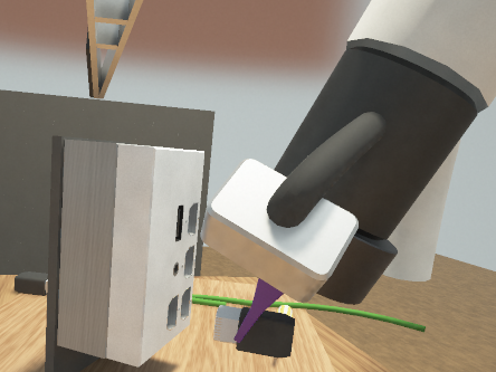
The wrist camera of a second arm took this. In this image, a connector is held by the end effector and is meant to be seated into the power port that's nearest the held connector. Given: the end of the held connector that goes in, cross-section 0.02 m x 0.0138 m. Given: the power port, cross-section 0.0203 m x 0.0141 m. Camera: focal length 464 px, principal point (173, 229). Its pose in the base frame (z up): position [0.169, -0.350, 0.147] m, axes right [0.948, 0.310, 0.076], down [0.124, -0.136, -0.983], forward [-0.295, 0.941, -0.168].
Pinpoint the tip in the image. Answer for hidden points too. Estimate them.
(216, 323)

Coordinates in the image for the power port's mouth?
(172, 313)

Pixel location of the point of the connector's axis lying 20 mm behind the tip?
(249, 329)

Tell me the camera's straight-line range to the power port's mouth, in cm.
29.2 cm

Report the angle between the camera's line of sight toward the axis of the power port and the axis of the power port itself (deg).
69

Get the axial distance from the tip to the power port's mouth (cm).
2.77

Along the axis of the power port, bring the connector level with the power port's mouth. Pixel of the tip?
(174, 314)

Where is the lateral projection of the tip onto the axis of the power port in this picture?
(214, 323)

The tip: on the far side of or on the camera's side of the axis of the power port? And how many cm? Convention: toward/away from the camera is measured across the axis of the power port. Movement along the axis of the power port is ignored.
0.36 cm to the far side

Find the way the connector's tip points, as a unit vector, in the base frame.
[-1.00, -0.05, 0.01]

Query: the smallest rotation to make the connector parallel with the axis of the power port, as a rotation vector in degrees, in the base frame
[0, 0, -9]

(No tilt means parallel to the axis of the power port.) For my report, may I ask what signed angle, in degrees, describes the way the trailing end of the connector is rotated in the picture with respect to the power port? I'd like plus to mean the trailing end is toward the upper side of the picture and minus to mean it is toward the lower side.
+3°

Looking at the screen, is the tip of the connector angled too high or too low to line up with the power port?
Too low

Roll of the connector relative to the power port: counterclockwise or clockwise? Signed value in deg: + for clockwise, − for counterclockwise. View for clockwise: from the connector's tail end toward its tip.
1

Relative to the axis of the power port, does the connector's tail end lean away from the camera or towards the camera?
Away

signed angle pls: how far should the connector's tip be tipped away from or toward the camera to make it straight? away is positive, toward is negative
+8°
